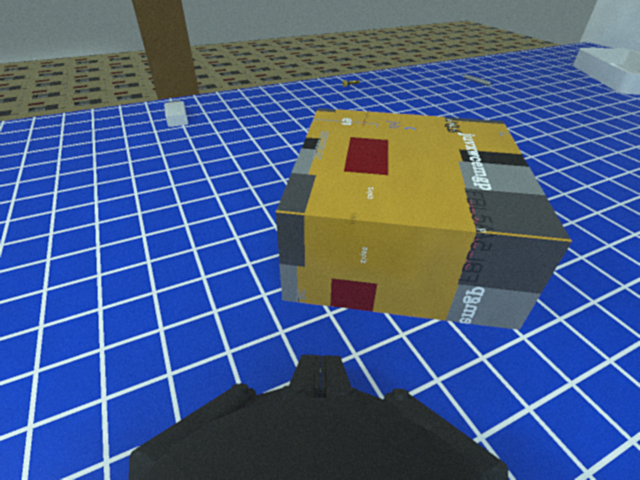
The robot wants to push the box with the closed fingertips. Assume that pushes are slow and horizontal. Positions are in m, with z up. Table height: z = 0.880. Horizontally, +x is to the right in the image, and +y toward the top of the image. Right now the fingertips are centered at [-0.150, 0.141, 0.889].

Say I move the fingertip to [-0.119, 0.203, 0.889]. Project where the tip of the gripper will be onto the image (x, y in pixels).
[380, 266]

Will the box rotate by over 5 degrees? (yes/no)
no

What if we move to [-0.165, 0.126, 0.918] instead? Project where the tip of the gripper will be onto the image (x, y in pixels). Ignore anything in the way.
[272, 376]

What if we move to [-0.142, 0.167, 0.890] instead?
[338, 323]
